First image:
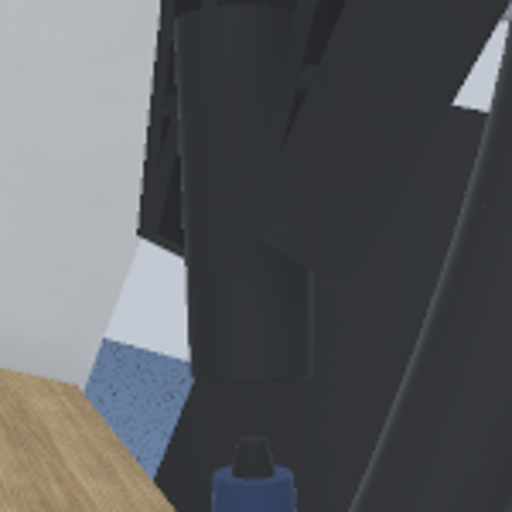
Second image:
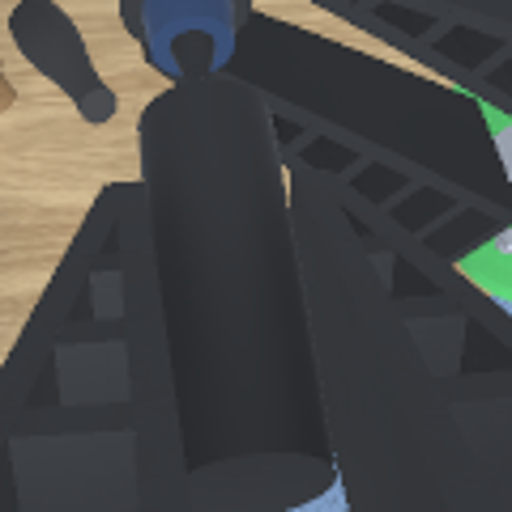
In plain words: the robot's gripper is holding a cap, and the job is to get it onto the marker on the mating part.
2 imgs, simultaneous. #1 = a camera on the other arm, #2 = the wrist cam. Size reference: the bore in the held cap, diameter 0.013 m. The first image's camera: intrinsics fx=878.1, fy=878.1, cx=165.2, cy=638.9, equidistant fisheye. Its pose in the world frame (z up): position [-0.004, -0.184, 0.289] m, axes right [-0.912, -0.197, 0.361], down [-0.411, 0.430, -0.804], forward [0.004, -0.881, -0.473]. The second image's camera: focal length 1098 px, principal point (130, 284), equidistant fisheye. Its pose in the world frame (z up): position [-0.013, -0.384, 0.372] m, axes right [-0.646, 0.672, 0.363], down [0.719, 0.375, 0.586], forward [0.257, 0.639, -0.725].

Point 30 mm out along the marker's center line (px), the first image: (246, 216)
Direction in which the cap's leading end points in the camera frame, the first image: [0.05, 0.90, 0.43]
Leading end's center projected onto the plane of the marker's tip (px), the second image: (196, 73)
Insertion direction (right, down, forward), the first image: [0.05, 0.90, 0.43]
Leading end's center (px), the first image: (251, 374)
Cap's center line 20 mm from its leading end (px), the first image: (247, 225)
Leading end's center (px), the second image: (204, 123)

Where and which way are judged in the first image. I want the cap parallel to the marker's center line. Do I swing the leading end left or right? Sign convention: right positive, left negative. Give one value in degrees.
0
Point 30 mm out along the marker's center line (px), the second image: (224, 265)
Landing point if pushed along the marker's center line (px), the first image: (252, 438)
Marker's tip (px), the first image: (252, 438)
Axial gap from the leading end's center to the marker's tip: 9 mm
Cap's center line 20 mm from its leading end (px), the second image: (223, 256)
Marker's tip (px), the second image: (196, 73)

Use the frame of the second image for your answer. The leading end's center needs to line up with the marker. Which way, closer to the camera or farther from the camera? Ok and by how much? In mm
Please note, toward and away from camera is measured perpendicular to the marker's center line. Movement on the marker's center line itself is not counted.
0 mm
